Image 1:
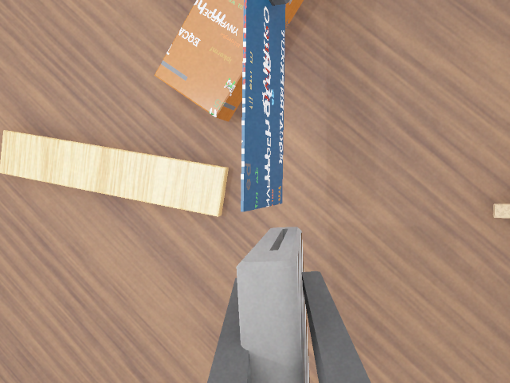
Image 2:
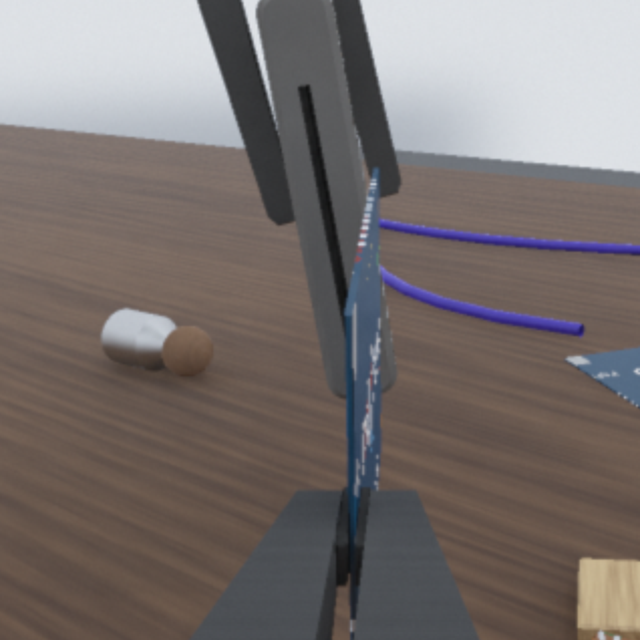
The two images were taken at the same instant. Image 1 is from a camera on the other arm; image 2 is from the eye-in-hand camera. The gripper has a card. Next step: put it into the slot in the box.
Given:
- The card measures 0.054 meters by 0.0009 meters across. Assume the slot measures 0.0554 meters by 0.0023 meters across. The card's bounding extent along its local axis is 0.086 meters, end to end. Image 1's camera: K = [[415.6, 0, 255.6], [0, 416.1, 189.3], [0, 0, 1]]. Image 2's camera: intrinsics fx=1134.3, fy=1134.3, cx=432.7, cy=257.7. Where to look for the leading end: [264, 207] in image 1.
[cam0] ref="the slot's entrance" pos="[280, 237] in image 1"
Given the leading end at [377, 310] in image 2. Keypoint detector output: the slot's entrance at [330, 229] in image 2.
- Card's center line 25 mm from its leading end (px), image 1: [266, 139]
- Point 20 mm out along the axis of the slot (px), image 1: [277, 177]
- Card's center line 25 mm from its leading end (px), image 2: [372, 356]
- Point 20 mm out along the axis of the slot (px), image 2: [330, 255]
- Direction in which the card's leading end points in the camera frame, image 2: [-0.01, -0.26, 0.97]
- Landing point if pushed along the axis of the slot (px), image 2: [375, 296]
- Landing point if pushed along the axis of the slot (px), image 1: [266, 233]

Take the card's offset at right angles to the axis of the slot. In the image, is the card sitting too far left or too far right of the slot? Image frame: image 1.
Left

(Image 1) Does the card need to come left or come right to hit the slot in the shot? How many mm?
Right, 5 mm

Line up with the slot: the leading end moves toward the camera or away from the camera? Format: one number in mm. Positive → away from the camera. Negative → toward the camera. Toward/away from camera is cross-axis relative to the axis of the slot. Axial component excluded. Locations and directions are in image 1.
-15

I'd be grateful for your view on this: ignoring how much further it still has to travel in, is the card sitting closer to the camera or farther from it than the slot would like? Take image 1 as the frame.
farther

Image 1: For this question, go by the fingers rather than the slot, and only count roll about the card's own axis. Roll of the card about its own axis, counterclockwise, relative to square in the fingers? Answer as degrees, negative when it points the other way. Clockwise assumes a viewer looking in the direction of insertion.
0

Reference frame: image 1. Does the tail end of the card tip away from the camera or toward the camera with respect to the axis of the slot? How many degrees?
1° toward

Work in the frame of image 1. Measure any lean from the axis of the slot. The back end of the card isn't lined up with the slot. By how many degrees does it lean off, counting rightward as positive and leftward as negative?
+4°

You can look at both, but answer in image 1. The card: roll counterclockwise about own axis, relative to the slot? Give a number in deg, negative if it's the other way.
-9

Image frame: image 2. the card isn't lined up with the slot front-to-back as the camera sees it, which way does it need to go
forward, toward the camera
